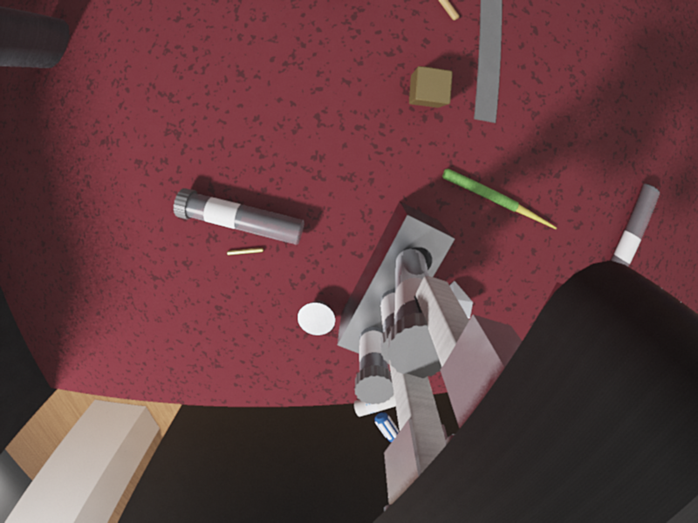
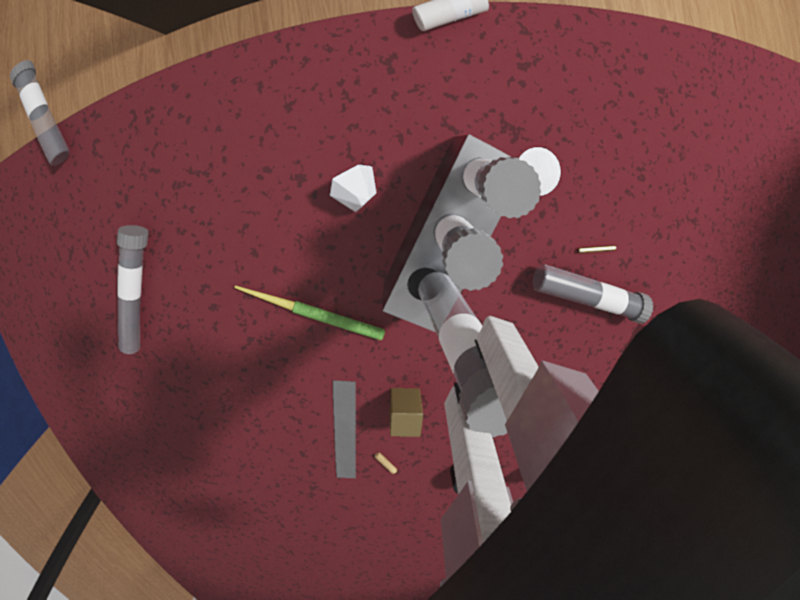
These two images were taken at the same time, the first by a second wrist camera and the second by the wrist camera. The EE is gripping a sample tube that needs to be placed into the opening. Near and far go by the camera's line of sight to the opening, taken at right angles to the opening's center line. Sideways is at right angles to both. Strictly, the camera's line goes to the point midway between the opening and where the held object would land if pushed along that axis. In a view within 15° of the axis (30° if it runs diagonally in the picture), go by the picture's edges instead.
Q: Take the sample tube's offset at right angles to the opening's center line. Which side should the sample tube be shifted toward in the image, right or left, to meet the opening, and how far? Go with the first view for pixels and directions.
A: Right, 5.1 mm
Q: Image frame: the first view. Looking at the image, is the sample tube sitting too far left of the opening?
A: Yes
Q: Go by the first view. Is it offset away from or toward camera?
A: Toward
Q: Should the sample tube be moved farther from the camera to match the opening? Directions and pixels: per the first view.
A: Yes
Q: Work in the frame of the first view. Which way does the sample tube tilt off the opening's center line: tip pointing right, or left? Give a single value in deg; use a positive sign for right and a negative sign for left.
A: +4
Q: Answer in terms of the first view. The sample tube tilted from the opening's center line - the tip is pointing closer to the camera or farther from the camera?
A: farther
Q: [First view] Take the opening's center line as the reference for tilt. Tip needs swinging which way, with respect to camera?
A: Toward the camera.
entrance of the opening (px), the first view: [417, 261]
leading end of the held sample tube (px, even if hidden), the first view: [410, 262]
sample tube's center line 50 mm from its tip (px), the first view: [414, 292]
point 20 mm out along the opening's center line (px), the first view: [422, 272]
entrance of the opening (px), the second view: [424, 284]
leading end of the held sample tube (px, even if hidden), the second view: [435, 287]
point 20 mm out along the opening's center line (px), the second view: [428, 297]
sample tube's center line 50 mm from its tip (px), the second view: [458, 329]
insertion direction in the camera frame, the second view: [-0.03, -0.39, 0.92]
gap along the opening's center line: 4.7 mm
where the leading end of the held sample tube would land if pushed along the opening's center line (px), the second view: [434, 285]
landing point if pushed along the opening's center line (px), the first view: [409, 260]
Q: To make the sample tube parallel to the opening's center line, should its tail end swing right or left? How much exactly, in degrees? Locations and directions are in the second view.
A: left, 5°
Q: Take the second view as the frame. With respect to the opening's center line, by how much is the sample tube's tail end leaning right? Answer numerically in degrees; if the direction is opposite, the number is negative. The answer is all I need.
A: +5
